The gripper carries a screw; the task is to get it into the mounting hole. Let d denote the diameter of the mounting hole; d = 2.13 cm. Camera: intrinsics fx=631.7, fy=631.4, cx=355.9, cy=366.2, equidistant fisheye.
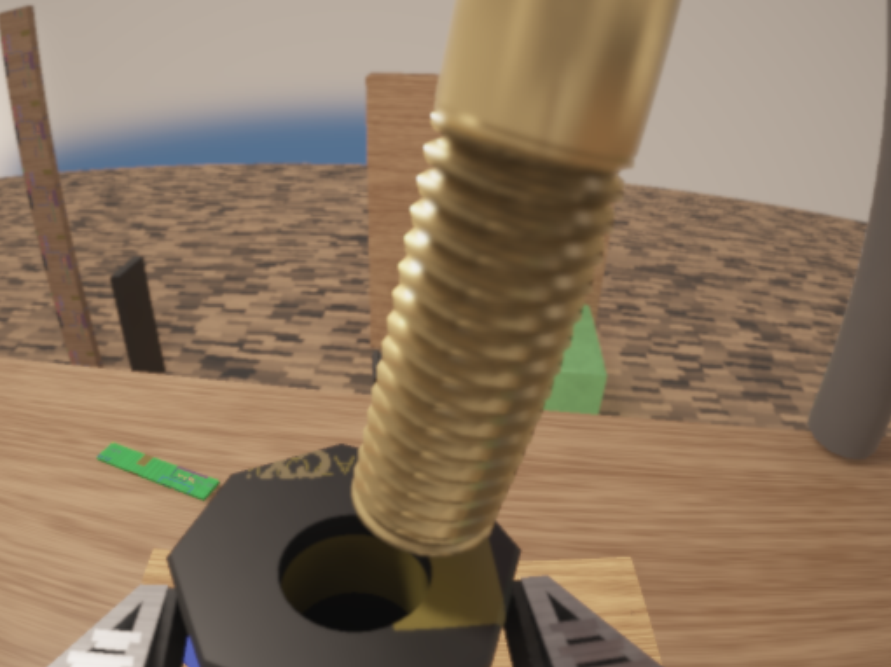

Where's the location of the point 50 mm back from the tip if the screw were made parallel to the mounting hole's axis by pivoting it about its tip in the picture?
(449, 105)
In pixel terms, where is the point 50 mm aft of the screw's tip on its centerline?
(537, 120)
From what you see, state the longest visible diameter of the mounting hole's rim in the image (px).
155 px
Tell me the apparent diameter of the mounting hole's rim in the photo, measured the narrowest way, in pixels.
118 px
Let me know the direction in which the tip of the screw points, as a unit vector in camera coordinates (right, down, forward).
[-0.16, 0.81, 0.56]
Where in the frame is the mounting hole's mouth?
(354, 569)
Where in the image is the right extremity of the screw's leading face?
(488, 510)
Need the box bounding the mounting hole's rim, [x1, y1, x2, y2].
[277, 514, 432, 632]
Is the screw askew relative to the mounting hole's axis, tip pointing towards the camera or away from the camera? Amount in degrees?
Away, 2°
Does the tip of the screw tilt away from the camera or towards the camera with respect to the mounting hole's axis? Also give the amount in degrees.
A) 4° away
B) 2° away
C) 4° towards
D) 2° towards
B
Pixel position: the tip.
(423, 501)
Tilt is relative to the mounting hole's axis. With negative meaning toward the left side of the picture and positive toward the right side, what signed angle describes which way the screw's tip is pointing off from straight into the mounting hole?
-9°
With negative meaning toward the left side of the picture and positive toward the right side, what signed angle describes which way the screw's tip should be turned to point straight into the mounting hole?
+9°
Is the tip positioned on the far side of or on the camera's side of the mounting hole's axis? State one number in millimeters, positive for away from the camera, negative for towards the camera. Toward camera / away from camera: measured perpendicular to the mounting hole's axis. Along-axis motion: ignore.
5
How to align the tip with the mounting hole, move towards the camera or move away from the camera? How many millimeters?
Towards, 5 mm
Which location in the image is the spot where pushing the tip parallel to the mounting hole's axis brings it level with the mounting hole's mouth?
(418, 547)
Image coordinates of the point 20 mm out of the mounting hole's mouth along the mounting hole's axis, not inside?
(354, 460)
